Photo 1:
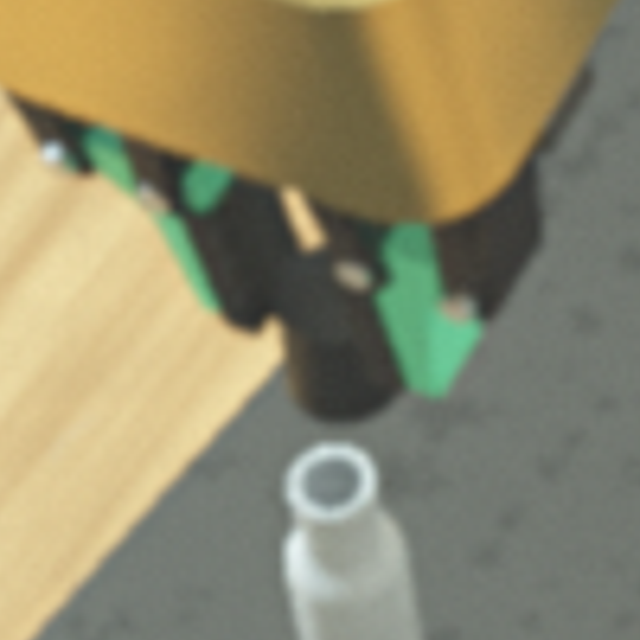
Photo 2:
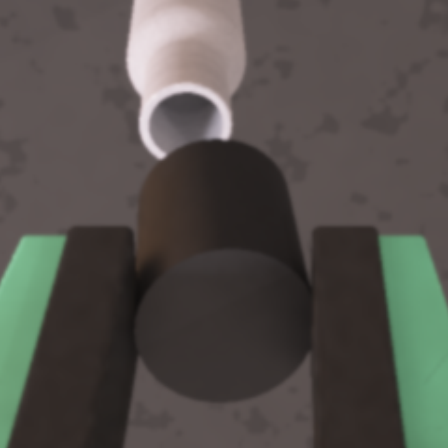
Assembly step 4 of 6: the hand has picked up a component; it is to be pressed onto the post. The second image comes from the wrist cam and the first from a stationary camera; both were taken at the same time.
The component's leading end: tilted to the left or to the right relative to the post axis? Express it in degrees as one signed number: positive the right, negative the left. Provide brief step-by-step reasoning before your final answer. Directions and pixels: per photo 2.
Leading end at [214, 205]
20 mm back along its center line: [225, 319]
If it were straight, that would be at [218, 321]
The difference has a component of 7.0 px to the right
At about 10.94 px/mm, that's 7.0 / 10.94 = 0.6 mm
Its back end leans asin(0.6 / 20) = 2° that way, so its leading end points to the left
Answer: -2
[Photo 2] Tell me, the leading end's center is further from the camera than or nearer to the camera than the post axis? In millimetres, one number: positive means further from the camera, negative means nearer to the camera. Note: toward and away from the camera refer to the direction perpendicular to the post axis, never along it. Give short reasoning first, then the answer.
Photo 2: leading end at [214, 205], post at [186, 125]
Photo 1: leading end at [345, 377], post at [331, 481]
Let g be the gap along the axis, d the offset away from photo 2's camera, and s the offset to the right in photo 2
s ≈ 3.2 mm
In photo 2 it looks 8.5 mm out along the axis: 0.46 g + 0.89 d - 0.02 s = 8.5
In photo 1 it looks 13.9 mm out along the axis: 0.54 g - 0.64 d - 0.54 s = 13.9
Solving: g = 25.0 mm, d = -3.3 mm
Answer: -3.3
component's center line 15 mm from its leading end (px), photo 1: [337, 317]
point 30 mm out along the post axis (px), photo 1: [309, 365]
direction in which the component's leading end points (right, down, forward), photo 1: [-0.07, 0.59, 0.81]
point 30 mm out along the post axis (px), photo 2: [184, 258]
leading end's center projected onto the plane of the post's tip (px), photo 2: [210, 102]
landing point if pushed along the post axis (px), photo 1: [362, 473]
